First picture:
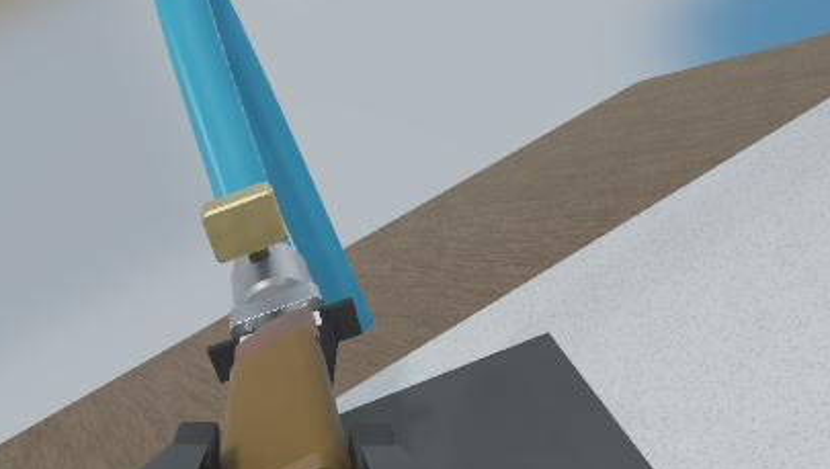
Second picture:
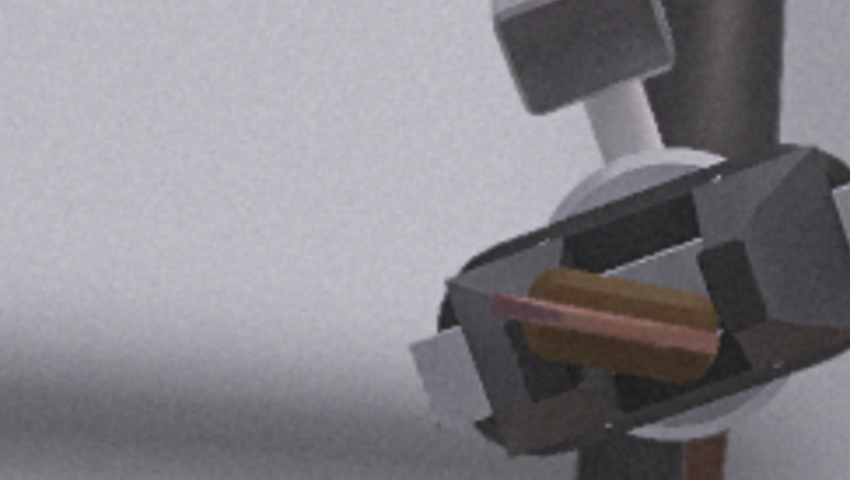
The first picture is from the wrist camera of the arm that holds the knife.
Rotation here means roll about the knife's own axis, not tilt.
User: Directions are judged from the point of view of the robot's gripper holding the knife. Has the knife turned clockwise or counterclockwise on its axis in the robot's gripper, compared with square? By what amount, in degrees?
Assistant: Counterclockwise, 30 degrees
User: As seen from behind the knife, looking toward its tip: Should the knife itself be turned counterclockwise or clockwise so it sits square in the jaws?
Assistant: Clockwise
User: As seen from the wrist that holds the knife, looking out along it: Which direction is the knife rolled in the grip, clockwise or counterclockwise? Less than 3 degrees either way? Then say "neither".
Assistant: Counterclockwise
